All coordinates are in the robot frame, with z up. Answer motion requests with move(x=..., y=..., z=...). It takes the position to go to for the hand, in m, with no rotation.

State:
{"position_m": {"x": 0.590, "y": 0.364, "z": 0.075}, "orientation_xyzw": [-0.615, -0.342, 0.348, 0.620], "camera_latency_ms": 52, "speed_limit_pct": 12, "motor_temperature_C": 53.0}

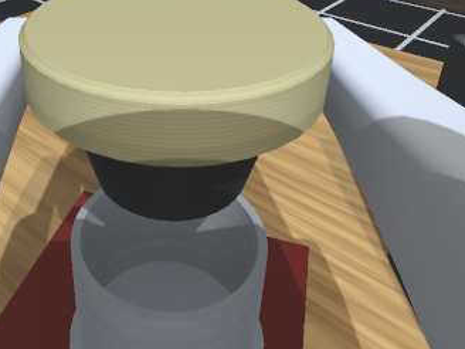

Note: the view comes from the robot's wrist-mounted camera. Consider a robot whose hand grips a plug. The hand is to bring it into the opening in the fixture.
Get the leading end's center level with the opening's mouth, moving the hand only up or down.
move(x=0.590, y=0.364, z=0.060)
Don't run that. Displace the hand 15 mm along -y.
move(x=0.590, y=0.349, z=0.075)
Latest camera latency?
52 ms
